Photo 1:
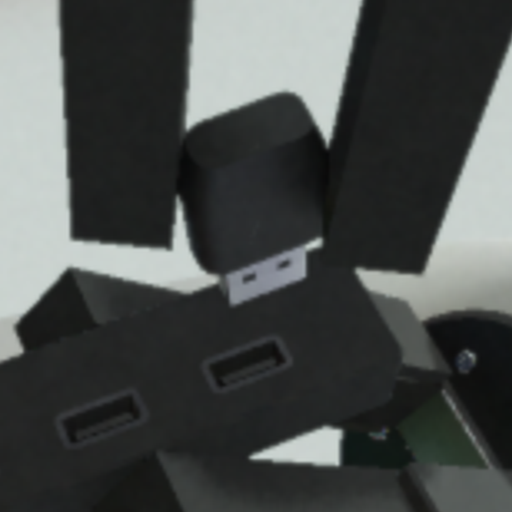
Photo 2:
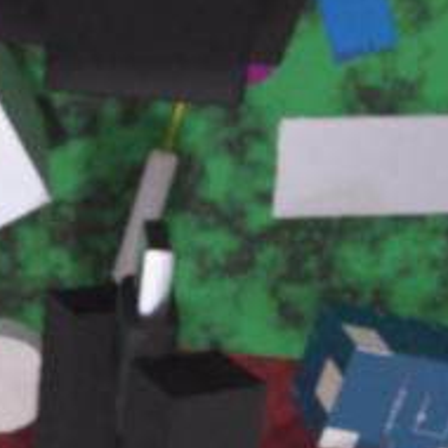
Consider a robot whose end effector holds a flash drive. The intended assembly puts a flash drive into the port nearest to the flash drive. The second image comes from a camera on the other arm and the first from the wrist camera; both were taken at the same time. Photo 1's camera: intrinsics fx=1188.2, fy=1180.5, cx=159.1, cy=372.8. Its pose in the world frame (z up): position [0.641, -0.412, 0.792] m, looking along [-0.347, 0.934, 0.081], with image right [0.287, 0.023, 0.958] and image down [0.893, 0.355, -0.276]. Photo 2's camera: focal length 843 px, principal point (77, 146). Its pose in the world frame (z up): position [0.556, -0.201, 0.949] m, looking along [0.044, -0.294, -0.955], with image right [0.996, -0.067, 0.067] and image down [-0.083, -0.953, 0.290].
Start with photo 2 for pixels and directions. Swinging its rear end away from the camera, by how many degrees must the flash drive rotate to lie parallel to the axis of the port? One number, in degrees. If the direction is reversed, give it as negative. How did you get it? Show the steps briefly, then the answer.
Tip at (157, 234)
20 mm back along its center line: (144, 340)
If it were straight, that would be at (145, 346)
The difference has a component of 5.8 px farther from the camera
At about 2.72 px/mm, that's 5.8 / 2.72 = 2.1 mm
Its rear end leans asin(2.1 / 20) = 6° that way, so its tip points closer to the camera
So: -6
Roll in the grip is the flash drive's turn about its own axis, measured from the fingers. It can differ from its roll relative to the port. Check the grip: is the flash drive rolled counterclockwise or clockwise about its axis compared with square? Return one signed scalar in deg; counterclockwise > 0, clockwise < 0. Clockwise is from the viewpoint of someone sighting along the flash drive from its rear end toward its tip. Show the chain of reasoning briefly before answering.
Across its tip, its midline runs from (143, 233) to (171, 235)
Square in the fingers, that would run from (145, 236) to (169, 232)
So it's rolled about 26° counterclockwise
So: 26
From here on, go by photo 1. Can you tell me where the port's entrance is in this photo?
(246, 364)
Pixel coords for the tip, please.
(262, 280)
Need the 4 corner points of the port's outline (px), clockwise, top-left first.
(206, 365), (274, 339), (287, 362), (218, 388)
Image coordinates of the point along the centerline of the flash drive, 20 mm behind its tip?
(255, 199)
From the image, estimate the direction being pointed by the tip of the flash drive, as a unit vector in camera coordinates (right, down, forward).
[0.12, 0.46, 0.88]
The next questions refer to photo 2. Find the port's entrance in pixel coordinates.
(164, 72)
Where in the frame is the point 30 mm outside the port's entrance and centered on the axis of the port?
(145, 253)
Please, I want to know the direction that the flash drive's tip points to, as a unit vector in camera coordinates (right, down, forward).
[0.08, -0.93, -0.35]
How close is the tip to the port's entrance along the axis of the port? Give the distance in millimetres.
26.3 mm
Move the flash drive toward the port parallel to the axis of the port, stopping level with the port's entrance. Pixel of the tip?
(175, 74)
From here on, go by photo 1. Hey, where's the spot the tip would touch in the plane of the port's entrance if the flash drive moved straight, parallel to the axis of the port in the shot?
(254, 370)
